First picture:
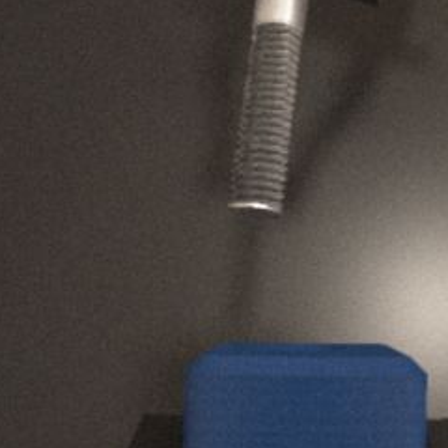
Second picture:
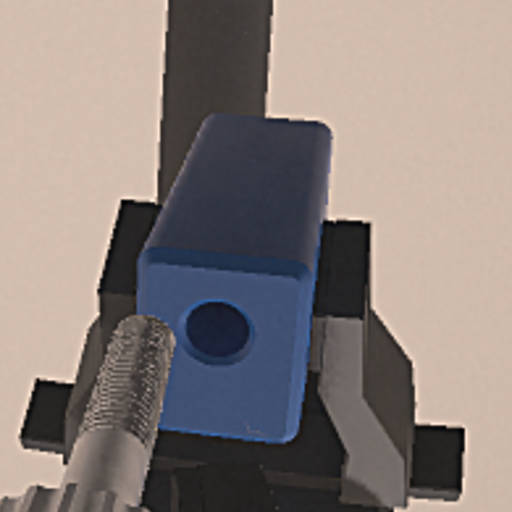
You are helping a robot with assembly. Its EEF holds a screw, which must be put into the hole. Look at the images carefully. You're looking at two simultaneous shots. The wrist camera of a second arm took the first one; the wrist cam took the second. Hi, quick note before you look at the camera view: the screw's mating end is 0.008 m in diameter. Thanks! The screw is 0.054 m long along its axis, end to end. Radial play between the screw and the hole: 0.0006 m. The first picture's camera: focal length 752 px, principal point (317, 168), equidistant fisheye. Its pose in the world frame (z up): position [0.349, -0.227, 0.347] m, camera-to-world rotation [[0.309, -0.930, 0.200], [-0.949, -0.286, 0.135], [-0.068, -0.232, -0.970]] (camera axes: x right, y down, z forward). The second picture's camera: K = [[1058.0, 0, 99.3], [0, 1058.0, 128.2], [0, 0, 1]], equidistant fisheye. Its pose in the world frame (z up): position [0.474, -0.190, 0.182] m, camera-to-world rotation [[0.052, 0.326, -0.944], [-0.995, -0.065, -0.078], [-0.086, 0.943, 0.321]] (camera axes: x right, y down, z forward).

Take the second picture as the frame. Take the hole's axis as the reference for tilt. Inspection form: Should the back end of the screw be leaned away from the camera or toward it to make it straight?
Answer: The back end should be leaned 7° away from the camera.
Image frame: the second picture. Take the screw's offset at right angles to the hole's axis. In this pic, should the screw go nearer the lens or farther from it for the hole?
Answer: Farther
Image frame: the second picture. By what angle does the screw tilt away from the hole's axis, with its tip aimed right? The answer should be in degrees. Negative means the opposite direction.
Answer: -3
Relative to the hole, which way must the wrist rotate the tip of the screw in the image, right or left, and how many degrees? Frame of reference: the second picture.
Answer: Right, 3 degrees
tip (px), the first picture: (254, 213)
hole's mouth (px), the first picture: (301, 347)
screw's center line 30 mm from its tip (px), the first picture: (279, 16)
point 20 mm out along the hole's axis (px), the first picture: (304, 186)
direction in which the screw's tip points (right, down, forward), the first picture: [-0.10, 0.96, -0.27]
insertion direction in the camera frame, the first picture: [-0.01, 0.98, -0.18]
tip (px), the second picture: (143, 341)
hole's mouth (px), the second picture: (216, 333)
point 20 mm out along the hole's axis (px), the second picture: (191, 414)
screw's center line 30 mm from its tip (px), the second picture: (106, 473)
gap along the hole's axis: 17.5 mm
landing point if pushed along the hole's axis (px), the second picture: (170, 276)
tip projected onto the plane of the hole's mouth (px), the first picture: (252, 342)
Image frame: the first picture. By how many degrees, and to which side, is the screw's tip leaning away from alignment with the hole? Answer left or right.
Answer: 5 degrees, left
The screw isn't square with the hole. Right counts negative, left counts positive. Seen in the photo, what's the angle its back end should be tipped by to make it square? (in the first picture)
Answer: 5°
